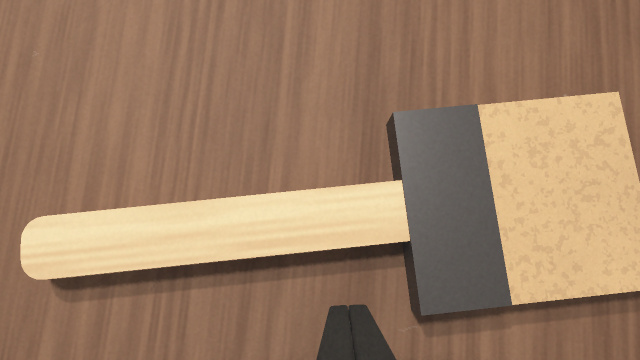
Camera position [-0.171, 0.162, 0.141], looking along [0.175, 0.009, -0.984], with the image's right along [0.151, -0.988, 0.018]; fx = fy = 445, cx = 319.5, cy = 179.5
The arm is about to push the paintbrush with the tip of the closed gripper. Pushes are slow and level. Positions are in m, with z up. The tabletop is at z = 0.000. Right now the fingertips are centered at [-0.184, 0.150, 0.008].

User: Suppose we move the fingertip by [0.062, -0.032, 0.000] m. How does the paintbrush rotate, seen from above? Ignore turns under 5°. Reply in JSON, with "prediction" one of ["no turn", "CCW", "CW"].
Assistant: {"prediction": "no turn"}

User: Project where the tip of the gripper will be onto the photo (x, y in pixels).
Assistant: [477, 122]

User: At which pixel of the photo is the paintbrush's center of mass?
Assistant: [411, 211]
